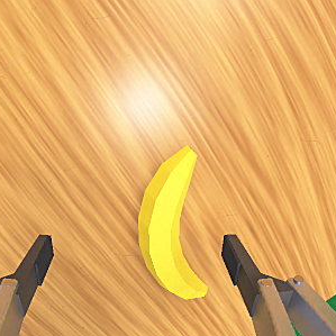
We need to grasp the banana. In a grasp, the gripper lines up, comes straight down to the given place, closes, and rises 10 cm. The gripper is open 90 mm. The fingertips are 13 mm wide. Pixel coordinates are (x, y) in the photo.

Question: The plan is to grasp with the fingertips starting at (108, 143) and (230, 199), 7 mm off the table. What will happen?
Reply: It's held firmly, and lifts cleanly.
